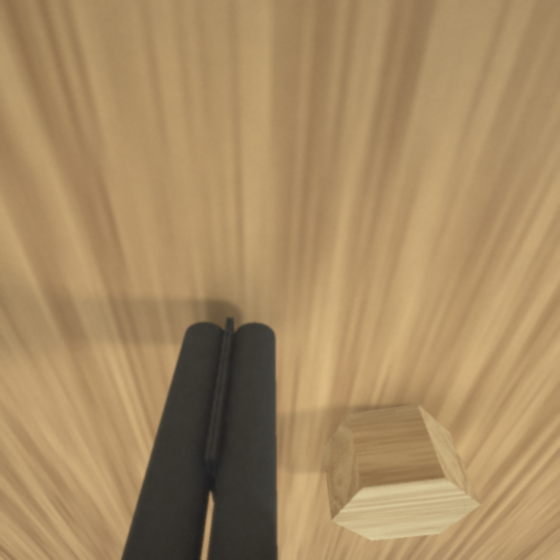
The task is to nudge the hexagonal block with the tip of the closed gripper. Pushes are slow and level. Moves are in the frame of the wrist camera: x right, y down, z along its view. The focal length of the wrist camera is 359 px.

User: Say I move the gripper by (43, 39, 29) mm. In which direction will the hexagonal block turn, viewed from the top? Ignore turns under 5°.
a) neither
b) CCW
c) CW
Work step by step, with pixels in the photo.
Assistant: The push goes from (231, 340) to (365, 437).
In the photo, it goes mostly right.
The center of mass is at (393, 473). Projected to the push's height, it's at (389, 457).
The push's line passes through the center of mass.
Pushing right, through the center of mass, slides it with almost no turn.
Answer: a

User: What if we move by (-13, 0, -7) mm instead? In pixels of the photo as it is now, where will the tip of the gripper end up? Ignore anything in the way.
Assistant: (177, 345)

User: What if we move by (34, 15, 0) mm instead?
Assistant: (359, 397)
